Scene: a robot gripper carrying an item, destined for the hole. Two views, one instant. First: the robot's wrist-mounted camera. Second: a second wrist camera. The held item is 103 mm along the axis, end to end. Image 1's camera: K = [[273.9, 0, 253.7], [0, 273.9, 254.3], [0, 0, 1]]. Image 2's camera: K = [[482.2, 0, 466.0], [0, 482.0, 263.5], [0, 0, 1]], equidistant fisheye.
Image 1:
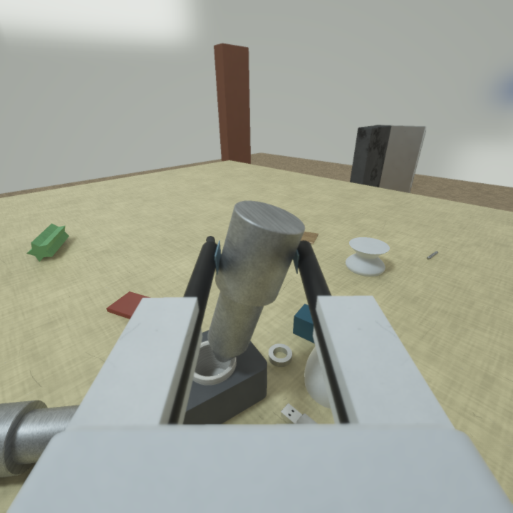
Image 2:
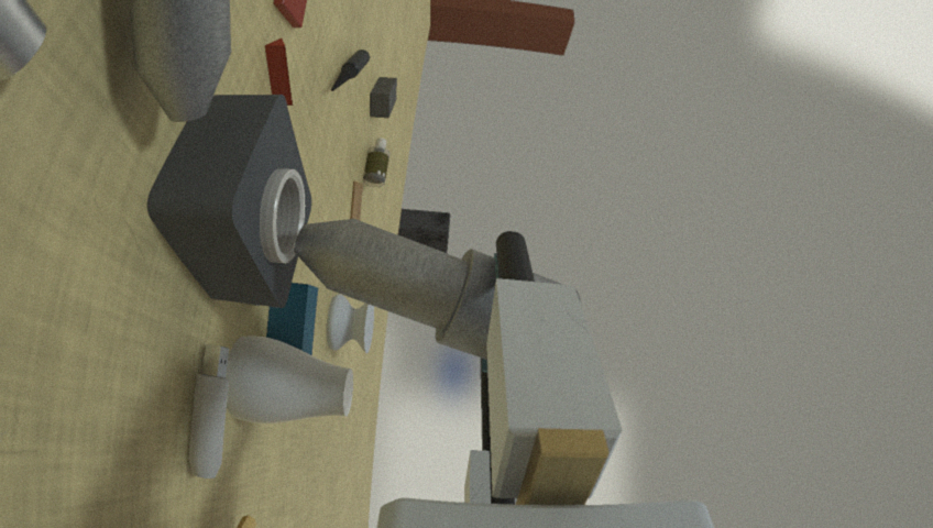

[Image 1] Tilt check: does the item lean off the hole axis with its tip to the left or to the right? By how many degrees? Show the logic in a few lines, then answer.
Tip at [222, 355]
50 mm back along its center line: [242, 298]
If it were straight, that would be at [216, 294]
The difference has a component of 24.8 px to the right
At about 1.72 px/mm, that's 24.8 / 1.72 = 14.4 mm
Its tail end leans asin(14.4 / 50) = 17° that way, so its tip points to the left
Final answer: 17° left

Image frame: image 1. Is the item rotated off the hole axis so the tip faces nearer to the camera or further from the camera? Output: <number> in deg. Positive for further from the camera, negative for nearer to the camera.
4

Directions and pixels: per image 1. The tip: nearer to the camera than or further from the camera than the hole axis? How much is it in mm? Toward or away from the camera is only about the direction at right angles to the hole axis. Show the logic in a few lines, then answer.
Image 1: tip at [222, 355], hole at [211, 357]
Image 2: tip at [299, 238], hole at [291, 216]
Let g be the gap along the axis, d the offset away from image 1's camera, and s the offset to the right in image 1
s ≈ 7.6 mm
In image 1 it looks 0.1 mm out along the axis: 0.67 g + 0.74 d - 0.02 s = 0.1
In image 2 it looks 3.7 mm out along the axis: 0.95 g + 0.27 d + 0.19 s = 3.7
Solving: g = 3.1 mm, d = -2.4 mm
Final answer: 2.4 mm nearer

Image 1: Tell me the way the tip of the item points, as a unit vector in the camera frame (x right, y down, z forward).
[-0.28, 0.84, 0.46]

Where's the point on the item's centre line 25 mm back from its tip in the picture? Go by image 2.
[363, 262]

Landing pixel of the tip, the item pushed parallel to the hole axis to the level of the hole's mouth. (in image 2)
[291, 237]

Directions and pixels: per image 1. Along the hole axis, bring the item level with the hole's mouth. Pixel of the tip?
[222, 358]
